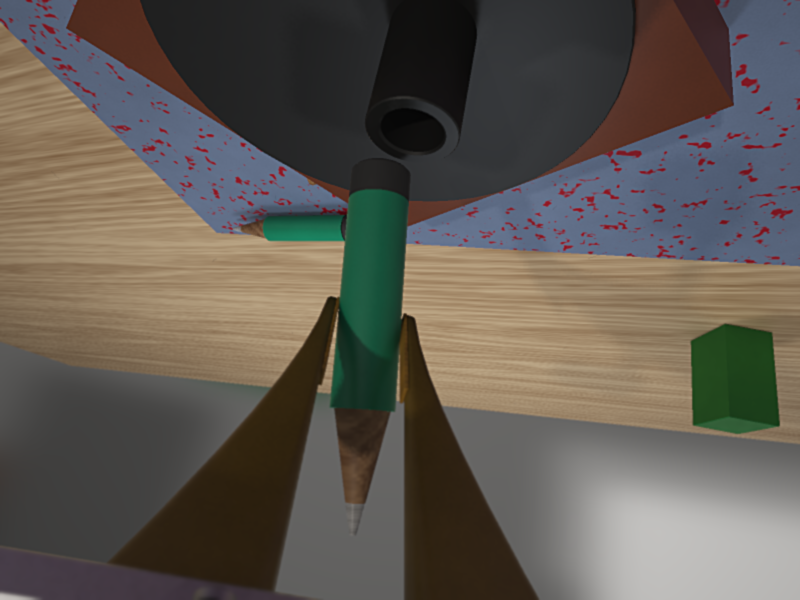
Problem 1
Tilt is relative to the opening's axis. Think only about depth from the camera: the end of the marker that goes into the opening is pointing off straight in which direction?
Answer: Toward the camera
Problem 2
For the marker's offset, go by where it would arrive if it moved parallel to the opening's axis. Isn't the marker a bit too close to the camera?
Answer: No
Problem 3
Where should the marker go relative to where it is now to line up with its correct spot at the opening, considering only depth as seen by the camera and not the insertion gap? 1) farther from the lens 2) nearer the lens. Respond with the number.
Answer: 2
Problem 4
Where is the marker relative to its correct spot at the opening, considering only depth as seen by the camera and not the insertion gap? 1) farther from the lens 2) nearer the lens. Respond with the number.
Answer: 1
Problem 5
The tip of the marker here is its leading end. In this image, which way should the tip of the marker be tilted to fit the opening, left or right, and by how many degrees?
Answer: Right, 8 degrees
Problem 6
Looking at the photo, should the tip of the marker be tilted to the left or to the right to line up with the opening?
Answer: To the right.
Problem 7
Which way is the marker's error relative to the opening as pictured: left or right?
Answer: Left
